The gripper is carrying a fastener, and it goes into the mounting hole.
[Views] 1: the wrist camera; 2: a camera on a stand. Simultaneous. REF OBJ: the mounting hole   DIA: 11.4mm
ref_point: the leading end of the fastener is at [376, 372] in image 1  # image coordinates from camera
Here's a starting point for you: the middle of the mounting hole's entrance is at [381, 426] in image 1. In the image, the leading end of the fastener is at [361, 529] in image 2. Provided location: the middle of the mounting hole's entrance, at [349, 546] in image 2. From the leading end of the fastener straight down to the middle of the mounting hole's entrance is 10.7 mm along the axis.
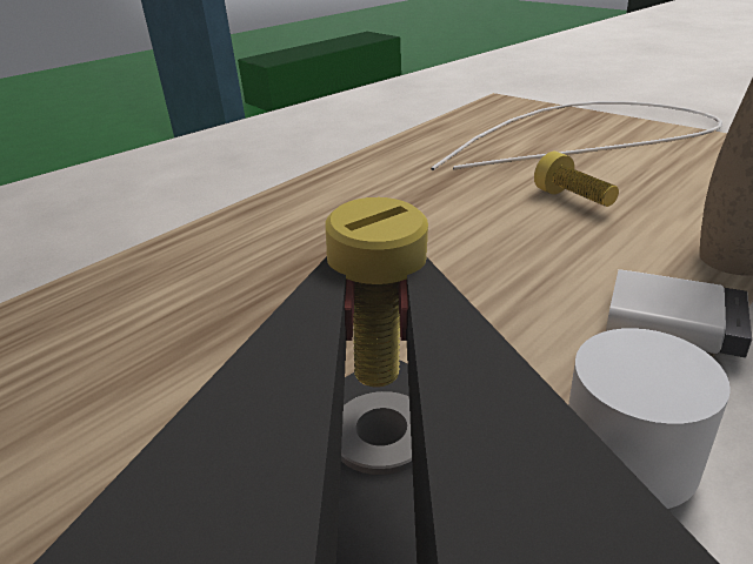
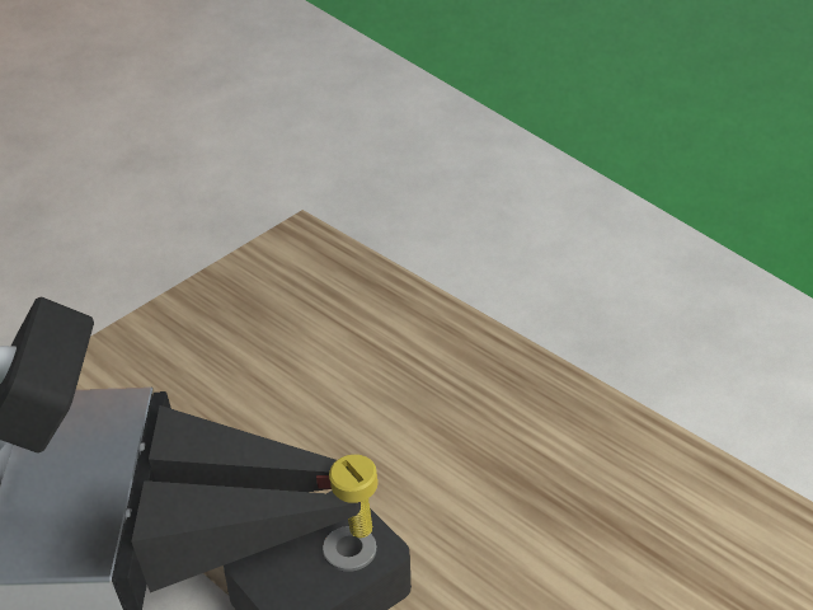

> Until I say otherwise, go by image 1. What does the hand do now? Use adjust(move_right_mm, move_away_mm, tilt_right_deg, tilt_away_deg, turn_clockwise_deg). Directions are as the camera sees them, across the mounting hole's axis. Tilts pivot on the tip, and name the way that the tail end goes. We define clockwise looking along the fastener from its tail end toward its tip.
adjust(0.2, -5.6, -3, 2, 0)
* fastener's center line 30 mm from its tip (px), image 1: [376, 256]
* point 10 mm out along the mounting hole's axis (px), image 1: [379, 392]
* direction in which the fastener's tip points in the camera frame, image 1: [0.00, 0.82, 0.57]
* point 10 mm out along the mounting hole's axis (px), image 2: [348, 531]
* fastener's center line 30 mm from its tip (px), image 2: [354, 484]
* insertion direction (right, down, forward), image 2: [0.03, 0.76, 0.64]
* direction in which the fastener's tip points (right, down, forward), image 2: [0.07, 0.72, 0.69]
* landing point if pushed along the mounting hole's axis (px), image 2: [362, 545]
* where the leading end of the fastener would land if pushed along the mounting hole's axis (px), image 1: [379, 408]

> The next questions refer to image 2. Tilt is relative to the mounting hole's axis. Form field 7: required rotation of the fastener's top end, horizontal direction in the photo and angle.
Right, 2°

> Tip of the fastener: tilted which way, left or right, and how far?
2° to the right
